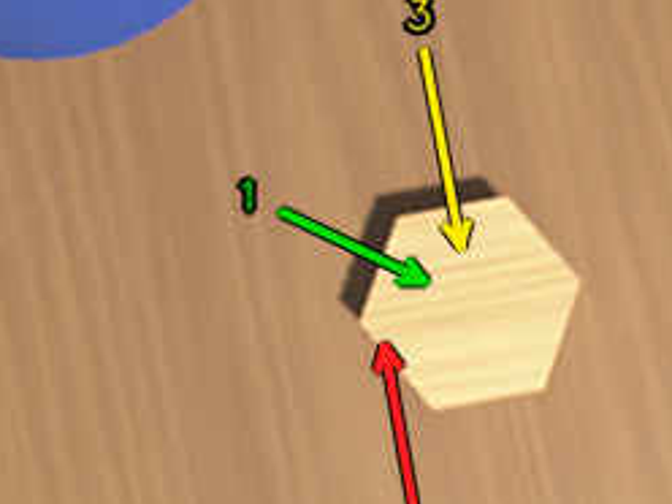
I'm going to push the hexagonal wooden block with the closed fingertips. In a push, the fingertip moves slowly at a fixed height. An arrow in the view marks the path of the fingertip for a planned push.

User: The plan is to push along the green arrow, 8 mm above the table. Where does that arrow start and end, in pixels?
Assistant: From (282, 212) to (424, 281)

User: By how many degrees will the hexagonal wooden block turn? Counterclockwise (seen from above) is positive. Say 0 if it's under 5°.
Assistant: 0
